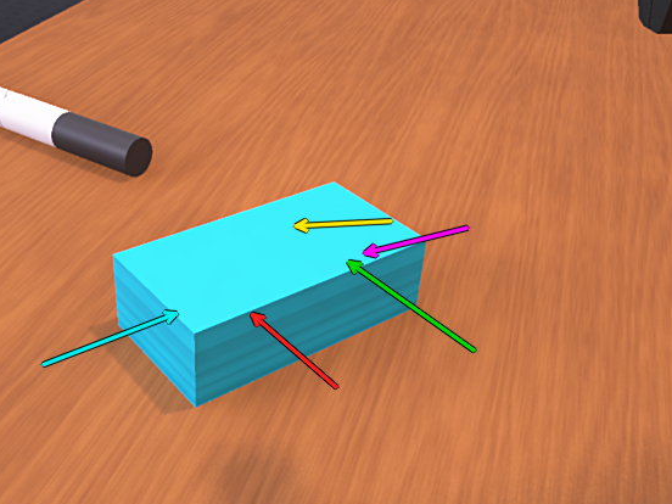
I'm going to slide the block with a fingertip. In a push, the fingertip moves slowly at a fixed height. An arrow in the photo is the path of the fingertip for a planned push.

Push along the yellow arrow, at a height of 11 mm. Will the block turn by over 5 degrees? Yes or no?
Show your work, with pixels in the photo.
The push goes from (390, 221) to (296, 225).
In the photo, it goes mostly left.
The center of mass is at (272, 282). Projected to the push's height, it's at (272, 287).
The push's line passes above the center of mass.
Pushing left, above the center of mass, turns it counterclockwise.
Answer: Yes
